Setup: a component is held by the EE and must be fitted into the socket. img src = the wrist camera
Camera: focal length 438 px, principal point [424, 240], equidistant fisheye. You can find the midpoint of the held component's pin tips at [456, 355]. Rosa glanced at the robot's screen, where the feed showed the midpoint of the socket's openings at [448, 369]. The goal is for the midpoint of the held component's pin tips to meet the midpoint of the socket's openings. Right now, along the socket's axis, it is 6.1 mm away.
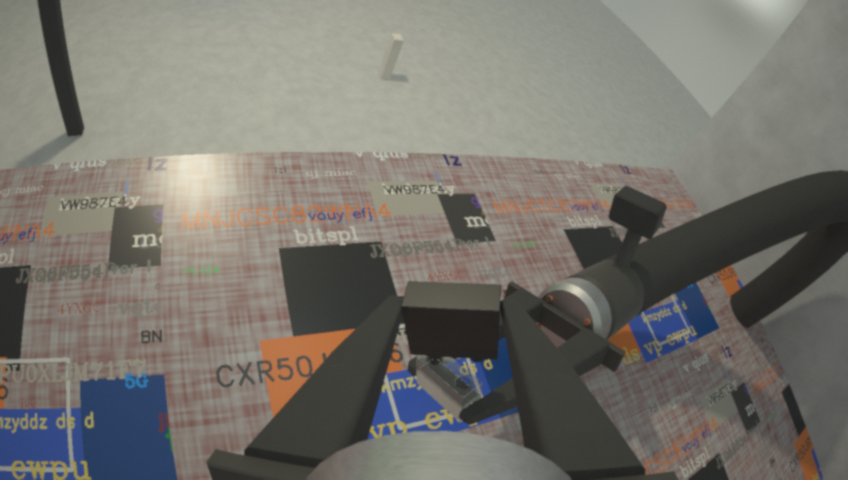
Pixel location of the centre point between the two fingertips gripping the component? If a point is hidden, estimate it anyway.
[452, 303]
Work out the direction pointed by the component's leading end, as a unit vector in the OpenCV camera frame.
[0.09, 0.78, 0.61]
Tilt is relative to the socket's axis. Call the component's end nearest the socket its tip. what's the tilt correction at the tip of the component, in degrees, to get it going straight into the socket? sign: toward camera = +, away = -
+5°
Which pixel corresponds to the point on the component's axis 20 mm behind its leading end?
[454, 330]
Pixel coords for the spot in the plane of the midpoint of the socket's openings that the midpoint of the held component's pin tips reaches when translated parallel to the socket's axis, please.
[455, 363]
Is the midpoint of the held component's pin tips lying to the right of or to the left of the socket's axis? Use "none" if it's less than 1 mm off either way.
Right
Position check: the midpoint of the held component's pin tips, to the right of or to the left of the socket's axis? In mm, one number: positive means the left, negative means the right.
-3
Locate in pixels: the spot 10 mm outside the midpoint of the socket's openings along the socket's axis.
[449, 356]
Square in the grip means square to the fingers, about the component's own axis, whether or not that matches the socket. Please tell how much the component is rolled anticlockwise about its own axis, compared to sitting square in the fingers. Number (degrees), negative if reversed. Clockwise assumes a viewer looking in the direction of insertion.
-5
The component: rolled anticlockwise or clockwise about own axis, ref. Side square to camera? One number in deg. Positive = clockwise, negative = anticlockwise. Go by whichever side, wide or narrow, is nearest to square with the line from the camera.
9
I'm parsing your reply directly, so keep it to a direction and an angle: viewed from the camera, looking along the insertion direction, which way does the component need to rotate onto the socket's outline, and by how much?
clockwise 40°
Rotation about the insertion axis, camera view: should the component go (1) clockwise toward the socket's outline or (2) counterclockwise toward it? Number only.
1
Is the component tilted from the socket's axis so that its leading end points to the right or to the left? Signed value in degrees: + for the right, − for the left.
4
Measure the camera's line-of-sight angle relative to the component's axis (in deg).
37
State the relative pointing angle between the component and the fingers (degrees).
65
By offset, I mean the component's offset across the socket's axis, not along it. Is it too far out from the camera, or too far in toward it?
Too far out from the camera, 5 mm.
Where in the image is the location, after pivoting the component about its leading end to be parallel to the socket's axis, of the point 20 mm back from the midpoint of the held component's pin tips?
[457, 328]
